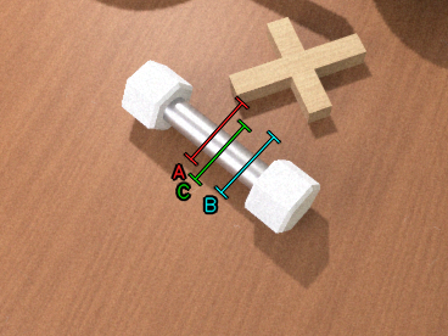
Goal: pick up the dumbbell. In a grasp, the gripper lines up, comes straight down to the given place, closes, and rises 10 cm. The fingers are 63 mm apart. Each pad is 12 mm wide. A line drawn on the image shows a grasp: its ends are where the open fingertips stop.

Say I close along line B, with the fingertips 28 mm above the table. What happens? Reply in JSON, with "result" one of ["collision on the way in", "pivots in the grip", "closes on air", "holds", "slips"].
{"result": "slips"}
